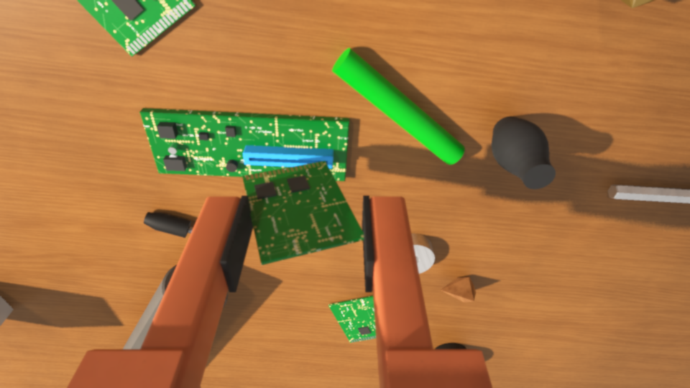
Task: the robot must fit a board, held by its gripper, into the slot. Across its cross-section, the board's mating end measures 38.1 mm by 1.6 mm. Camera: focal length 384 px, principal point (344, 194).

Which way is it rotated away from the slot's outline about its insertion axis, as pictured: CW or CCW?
CCW

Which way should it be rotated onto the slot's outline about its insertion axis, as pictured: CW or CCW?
CW

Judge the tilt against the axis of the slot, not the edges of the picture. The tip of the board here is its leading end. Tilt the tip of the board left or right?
Right

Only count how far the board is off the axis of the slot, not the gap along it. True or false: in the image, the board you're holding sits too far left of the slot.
True

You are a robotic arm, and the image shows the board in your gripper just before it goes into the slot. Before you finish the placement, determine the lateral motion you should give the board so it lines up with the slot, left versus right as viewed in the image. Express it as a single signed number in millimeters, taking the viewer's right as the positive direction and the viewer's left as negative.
+0.8 mm

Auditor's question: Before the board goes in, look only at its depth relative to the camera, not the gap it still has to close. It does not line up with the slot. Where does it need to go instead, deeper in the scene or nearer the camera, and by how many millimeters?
Deeper in the scene, 4.8 mm

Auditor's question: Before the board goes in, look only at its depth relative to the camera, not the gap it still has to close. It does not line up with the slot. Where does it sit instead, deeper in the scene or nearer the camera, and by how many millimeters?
Nearer the camera, 4.8 mm

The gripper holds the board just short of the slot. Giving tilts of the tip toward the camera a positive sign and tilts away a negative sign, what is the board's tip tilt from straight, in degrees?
-5°

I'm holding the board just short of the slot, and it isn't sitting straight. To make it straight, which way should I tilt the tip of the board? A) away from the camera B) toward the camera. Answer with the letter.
B

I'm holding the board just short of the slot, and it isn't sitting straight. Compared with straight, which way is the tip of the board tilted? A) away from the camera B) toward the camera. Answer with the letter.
A
